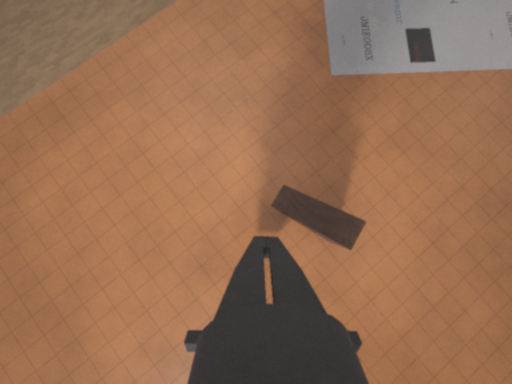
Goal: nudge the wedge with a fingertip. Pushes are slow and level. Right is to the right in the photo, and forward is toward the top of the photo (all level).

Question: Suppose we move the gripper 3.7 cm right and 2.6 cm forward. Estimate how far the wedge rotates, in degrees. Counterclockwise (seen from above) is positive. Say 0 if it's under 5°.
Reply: -24
